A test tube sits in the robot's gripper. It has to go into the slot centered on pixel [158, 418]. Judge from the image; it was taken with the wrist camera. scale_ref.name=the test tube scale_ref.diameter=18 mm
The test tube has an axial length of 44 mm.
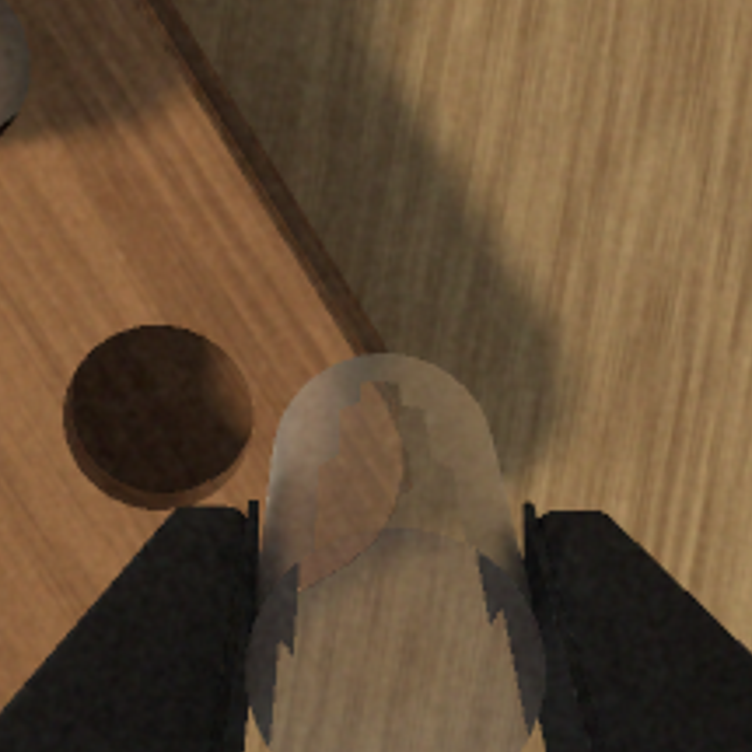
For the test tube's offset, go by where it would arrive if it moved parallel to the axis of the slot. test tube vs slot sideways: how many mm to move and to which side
22.5 mm, left
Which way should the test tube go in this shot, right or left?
It should go left.
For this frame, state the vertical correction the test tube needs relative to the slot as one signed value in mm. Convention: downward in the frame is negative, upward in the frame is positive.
-8.8 mm
